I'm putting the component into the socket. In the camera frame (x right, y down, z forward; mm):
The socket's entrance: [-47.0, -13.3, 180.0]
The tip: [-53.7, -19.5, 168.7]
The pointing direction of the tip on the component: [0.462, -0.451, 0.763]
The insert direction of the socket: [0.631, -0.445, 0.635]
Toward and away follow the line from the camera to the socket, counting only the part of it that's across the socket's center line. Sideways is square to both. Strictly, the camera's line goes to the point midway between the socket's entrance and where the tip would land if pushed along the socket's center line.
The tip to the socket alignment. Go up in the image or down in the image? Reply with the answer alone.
Down
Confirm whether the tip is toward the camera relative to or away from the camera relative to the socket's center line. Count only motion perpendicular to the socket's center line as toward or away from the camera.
Toward
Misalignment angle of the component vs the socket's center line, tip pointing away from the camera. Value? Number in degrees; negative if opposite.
11.8
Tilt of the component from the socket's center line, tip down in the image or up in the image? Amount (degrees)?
2.9° up
